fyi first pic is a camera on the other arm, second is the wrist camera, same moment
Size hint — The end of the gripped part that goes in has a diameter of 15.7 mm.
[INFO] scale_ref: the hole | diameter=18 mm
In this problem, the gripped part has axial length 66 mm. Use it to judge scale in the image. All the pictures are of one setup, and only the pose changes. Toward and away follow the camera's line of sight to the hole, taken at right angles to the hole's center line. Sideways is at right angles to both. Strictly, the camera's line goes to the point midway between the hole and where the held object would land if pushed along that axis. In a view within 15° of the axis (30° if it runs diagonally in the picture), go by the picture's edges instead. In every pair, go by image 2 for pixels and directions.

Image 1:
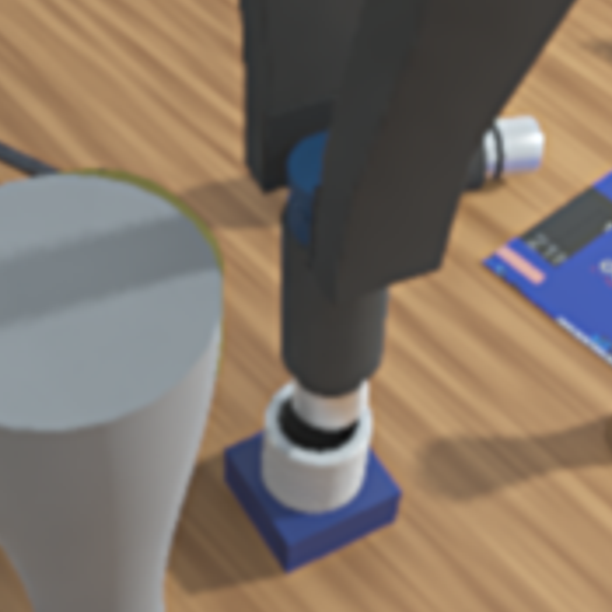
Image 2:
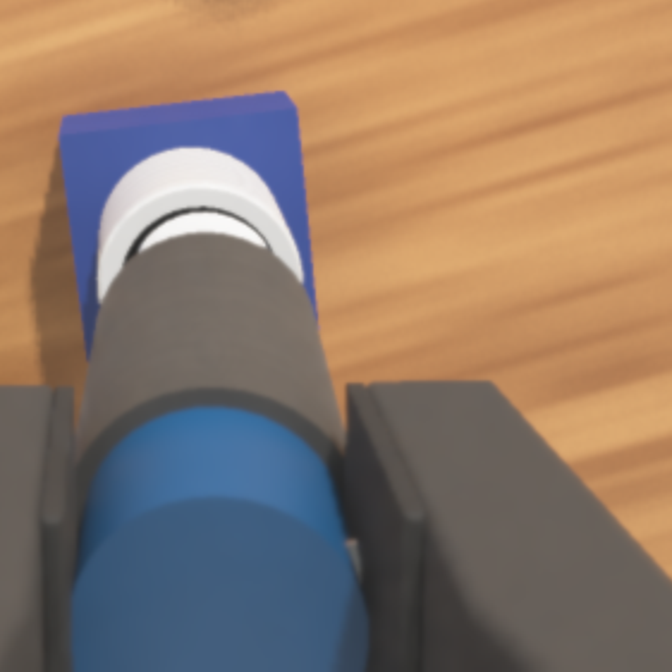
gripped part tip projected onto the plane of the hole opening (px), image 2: x=200, y=266

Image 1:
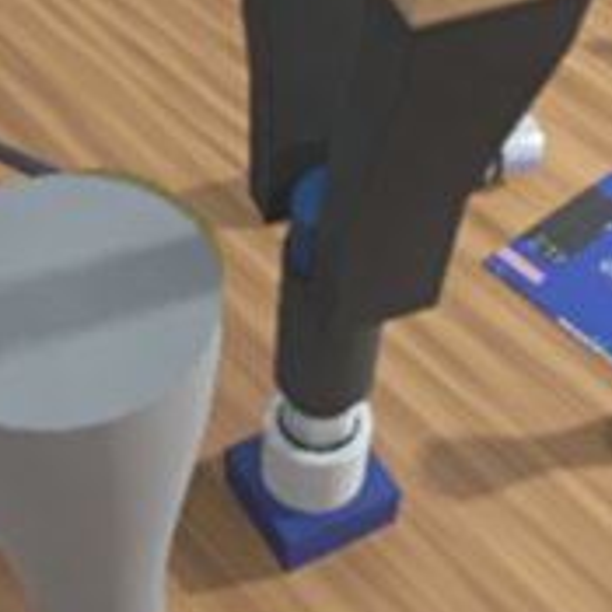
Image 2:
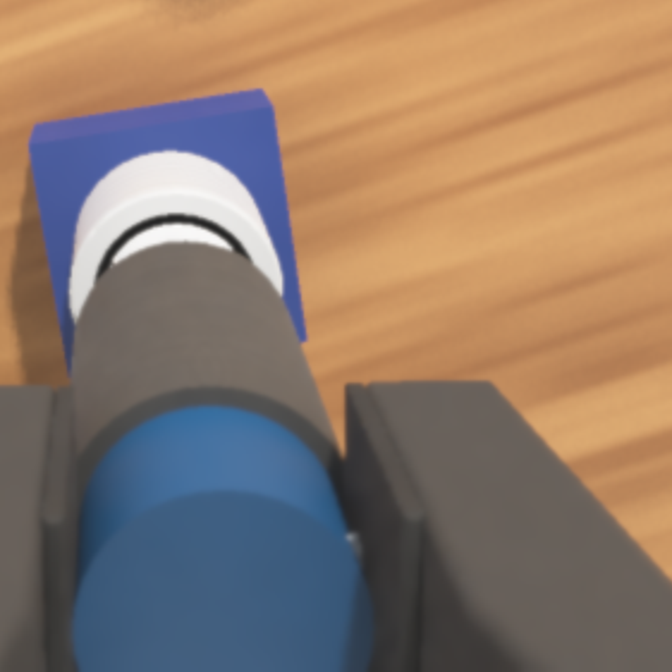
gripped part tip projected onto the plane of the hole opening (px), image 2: x=176, y=294

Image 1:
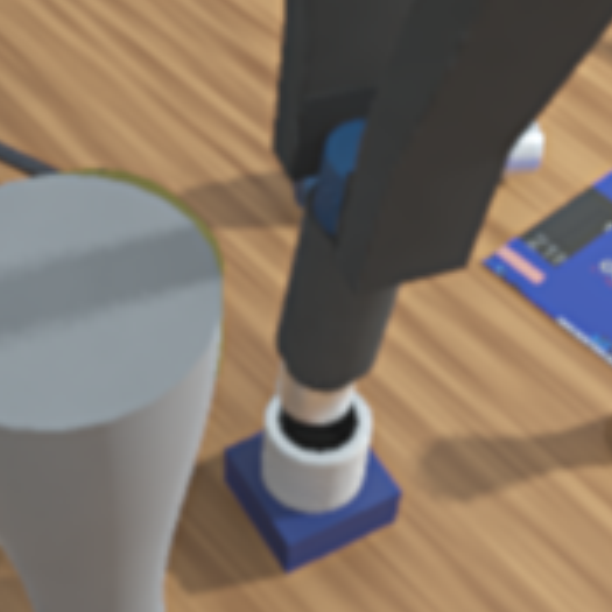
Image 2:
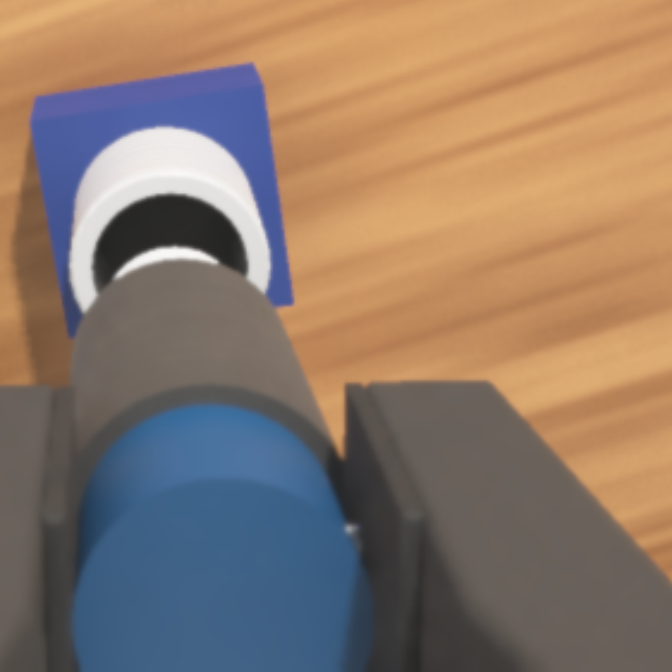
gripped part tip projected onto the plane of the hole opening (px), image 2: x=169, y=284

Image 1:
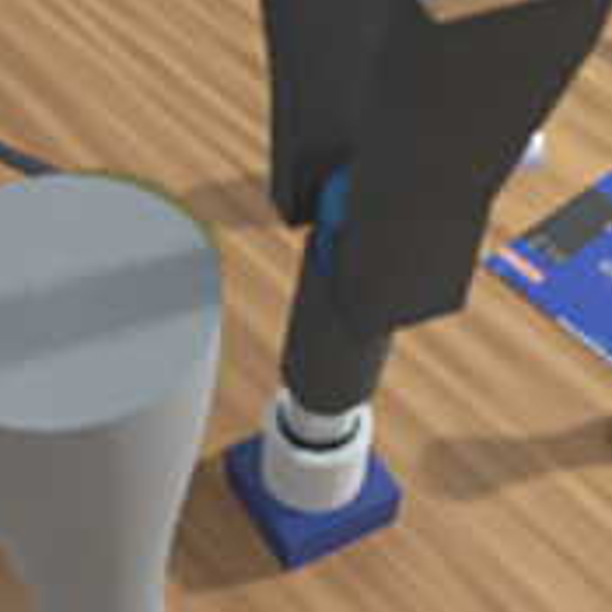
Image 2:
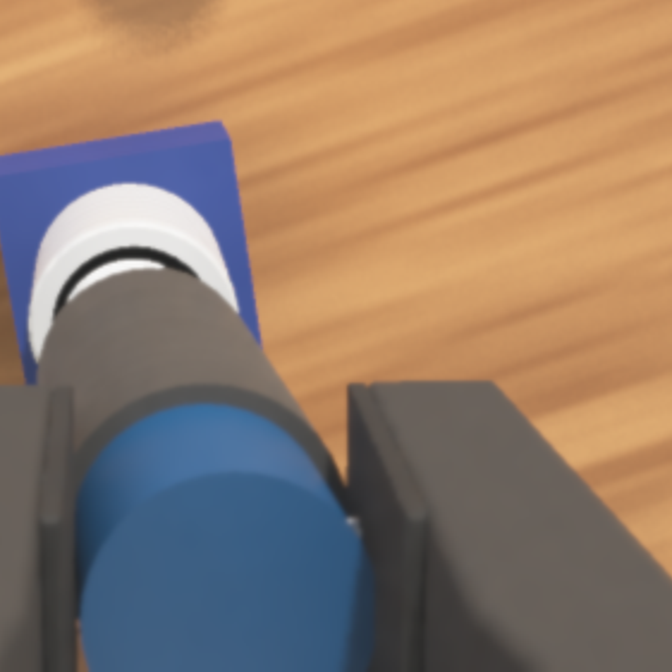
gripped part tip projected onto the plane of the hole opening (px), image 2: x=131, y=325

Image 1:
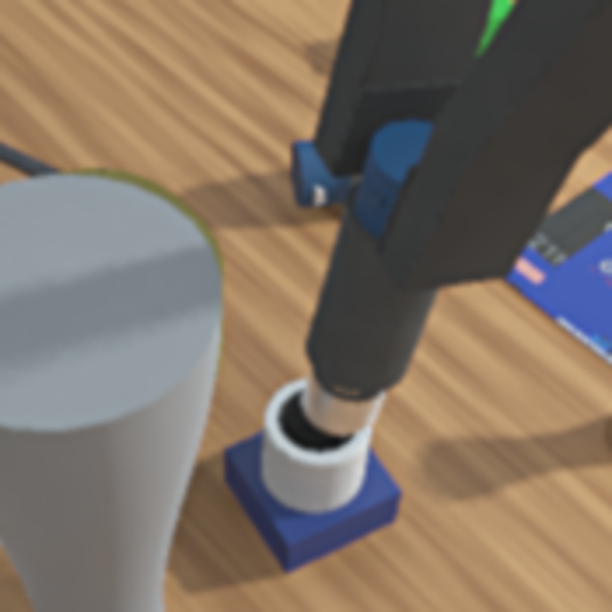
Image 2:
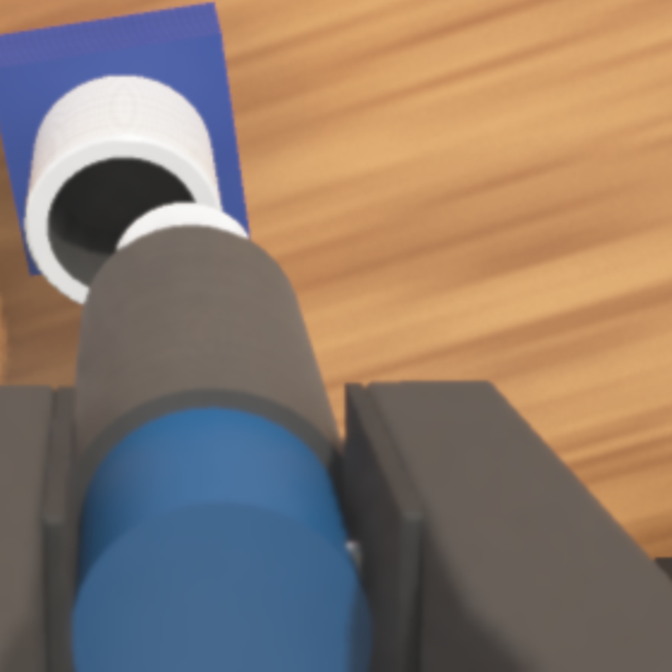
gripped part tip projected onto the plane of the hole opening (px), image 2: x=179, y=219

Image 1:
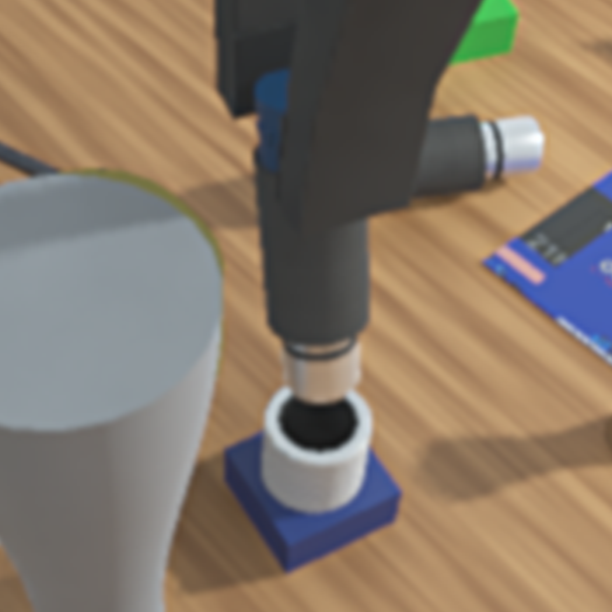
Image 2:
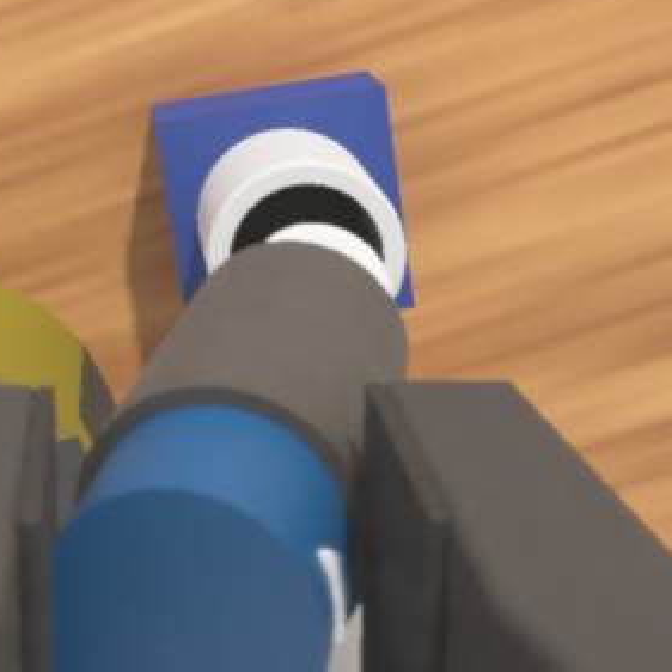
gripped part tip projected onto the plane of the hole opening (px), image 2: x=300, y=258
